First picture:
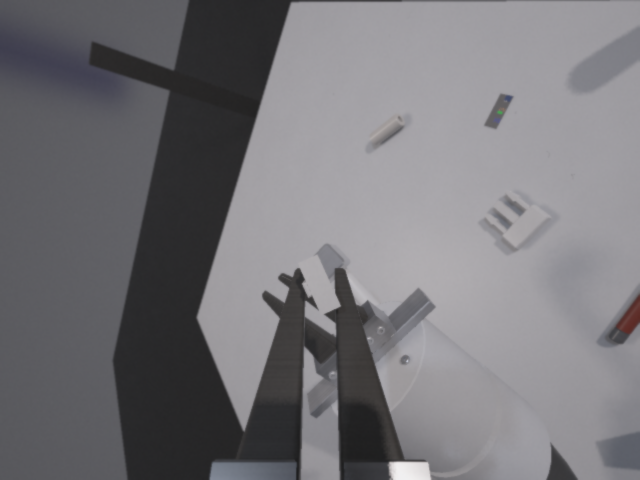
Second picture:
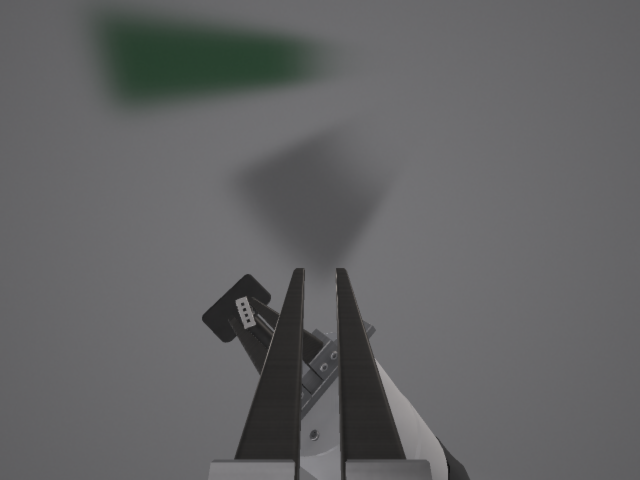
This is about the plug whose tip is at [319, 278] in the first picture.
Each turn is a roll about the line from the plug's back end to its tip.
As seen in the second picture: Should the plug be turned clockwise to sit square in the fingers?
no
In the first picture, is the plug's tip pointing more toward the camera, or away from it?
away
